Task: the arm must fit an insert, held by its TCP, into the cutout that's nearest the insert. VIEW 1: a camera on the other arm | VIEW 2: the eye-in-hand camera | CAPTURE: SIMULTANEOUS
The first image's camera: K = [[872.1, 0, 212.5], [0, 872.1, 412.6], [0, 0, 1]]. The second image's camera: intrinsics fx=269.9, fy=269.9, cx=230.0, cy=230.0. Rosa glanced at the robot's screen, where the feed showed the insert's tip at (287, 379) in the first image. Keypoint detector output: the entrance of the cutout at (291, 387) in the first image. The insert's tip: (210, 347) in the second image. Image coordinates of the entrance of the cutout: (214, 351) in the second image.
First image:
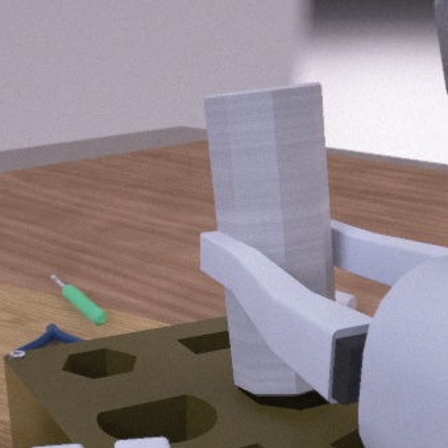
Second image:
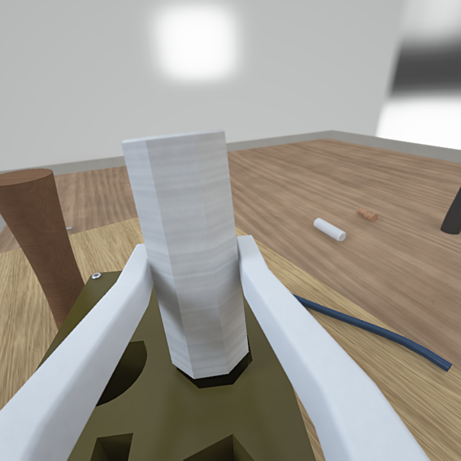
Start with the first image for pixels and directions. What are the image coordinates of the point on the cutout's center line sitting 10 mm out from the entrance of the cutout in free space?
(292, 362)
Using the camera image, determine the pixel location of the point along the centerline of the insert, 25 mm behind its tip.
(282, 314)
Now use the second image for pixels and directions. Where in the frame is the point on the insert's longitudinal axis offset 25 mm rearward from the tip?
(203, 305)
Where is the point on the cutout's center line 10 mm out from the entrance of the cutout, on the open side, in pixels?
(212, 337)
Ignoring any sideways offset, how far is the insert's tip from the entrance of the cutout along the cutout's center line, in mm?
3 mm
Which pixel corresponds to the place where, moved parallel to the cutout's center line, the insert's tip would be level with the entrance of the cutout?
(211, 351)
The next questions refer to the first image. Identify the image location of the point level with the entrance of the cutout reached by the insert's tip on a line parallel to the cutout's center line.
(287, 387)
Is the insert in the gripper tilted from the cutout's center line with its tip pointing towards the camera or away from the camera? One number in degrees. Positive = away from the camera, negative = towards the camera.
-5
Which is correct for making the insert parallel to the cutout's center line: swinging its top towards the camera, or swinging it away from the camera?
Towards
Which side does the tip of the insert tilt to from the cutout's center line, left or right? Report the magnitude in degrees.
7° right
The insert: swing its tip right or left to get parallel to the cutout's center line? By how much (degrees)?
7° left
